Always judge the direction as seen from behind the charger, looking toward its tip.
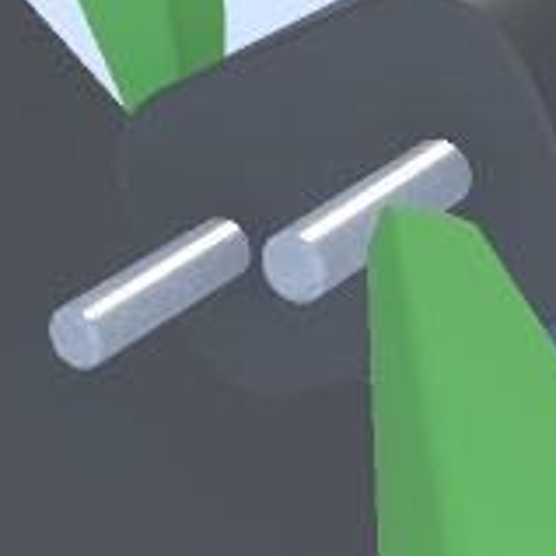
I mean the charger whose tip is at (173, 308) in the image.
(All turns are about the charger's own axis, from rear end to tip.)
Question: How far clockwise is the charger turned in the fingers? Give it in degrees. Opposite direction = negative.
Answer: +24
